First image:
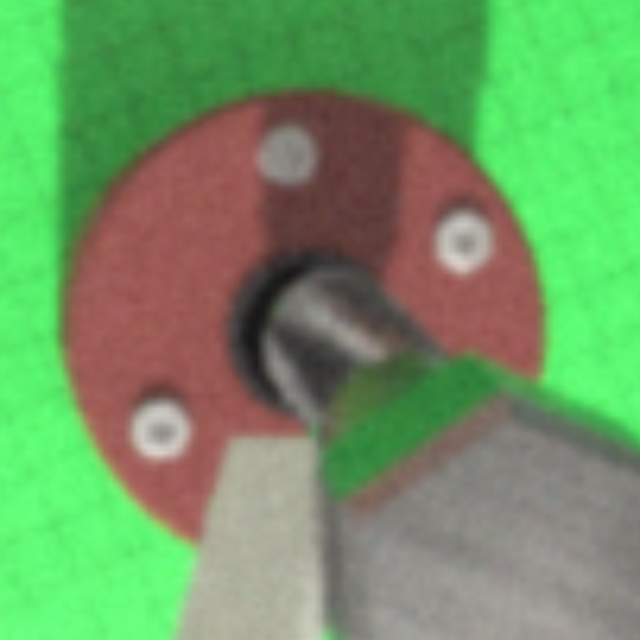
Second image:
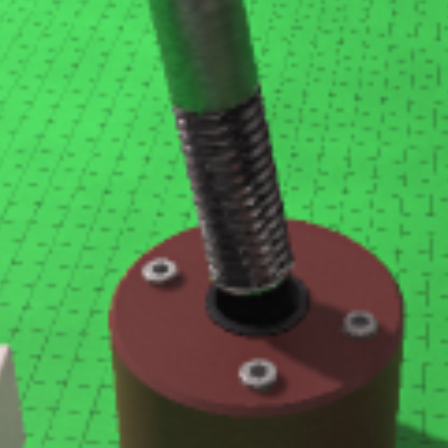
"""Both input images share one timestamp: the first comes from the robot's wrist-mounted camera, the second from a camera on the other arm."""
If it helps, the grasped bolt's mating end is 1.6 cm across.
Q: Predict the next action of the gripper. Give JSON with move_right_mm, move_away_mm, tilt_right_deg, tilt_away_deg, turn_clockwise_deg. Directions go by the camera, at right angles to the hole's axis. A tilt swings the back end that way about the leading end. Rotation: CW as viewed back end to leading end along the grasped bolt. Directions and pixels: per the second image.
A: {"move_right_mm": 0.8, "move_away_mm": 1.2, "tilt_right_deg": 9, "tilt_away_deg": -5, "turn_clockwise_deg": 0}
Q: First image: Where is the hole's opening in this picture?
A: (312, 335)
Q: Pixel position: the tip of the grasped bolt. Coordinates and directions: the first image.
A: (335, 338)
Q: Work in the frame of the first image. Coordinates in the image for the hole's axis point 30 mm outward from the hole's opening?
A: (358, 349)
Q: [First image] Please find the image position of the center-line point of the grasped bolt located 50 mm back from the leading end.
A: (435, 473)
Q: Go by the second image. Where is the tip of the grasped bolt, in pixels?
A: (253, 271)
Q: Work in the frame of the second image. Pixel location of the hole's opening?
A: (257, 297)
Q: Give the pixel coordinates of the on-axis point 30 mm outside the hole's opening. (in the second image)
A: (256, 166)
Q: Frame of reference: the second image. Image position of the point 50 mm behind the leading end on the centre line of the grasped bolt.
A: (201, 25)
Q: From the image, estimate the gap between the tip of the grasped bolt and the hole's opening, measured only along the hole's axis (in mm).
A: 7.3 mm
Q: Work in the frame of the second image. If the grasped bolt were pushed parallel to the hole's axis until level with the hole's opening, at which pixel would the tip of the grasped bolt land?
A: (253, 301)
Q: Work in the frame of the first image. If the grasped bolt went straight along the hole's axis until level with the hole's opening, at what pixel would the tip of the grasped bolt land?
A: (325, 335)
